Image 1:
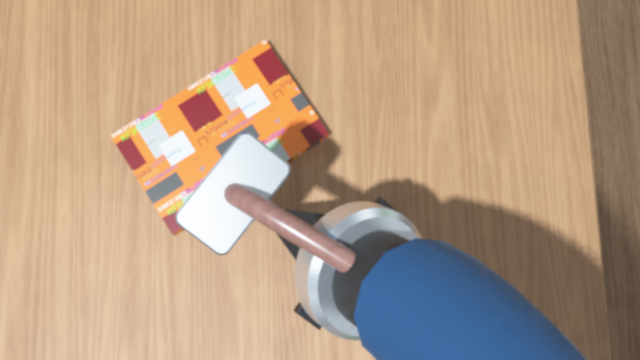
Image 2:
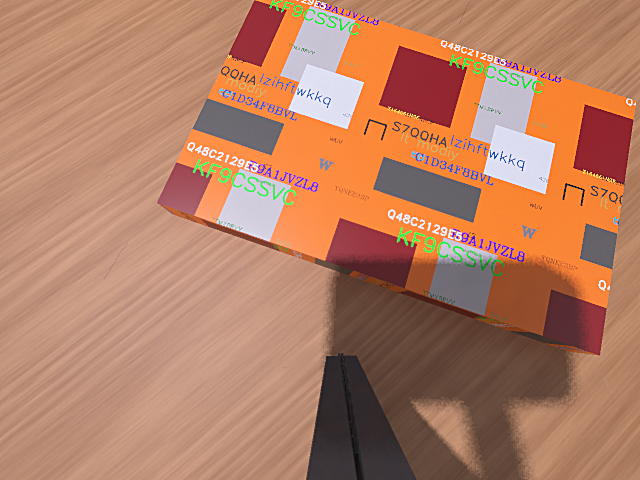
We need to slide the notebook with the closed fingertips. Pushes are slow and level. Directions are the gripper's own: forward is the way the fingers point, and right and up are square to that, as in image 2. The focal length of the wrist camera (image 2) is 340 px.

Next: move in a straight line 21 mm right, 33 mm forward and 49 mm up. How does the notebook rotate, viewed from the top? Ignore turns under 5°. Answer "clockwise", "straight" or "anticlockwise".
straight
